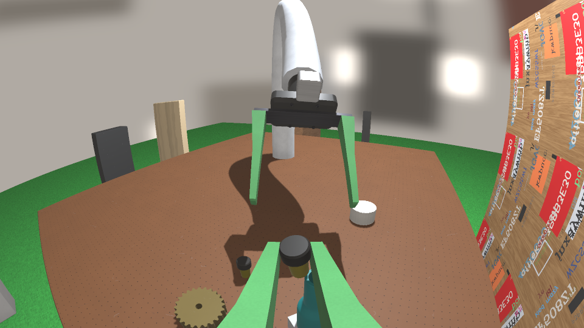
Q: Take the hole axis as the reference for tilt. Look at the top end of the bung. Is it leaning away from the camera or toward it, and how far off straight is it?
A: Toward the camera, 10 degrees

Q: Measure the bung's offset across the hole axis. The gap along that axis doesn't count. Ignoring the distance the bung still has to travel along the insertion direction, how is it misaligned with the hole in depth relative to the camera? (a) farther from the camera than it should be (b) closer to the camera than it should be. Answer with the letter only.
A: a

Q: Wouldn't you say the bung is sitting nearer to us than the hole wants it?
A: No

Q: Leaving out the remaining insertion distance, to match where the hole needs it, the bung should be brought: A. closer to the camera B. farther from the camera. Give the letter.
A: A

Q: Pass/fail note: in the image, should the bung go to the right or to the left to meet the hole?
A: To the right

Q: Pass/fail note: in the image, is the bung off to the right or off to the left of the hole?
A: Off to the left

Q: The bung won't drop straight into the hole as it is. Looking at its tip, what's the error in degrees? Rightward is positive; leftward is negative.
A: +8°

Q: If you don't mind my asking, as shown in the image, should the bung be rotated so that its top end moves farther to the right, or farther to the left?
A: Its top end should move 8° farther to the right.
